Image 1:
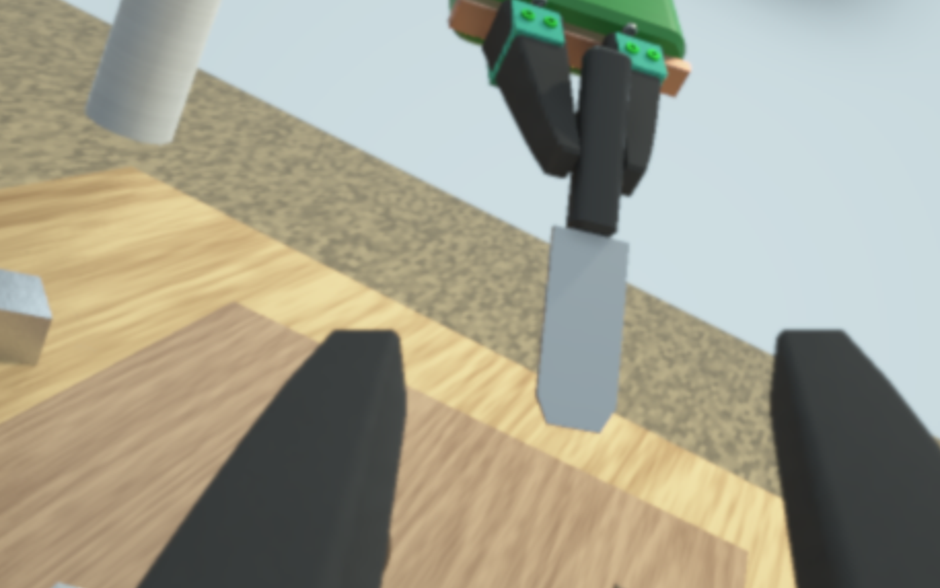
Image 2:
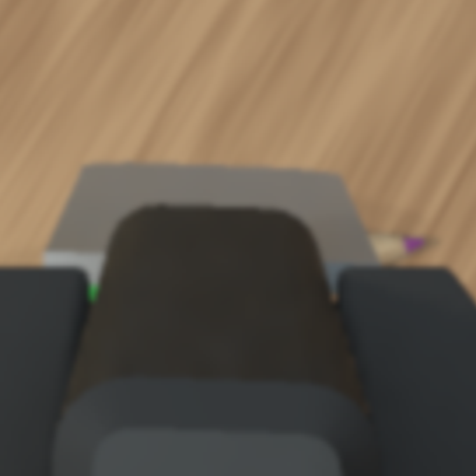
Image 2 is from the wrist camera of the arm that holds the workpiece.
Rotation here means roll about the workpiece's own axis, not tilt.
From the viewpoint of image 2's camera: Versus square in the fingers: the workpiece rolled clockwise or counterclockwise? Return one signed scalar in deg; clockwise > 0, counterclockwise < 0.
2
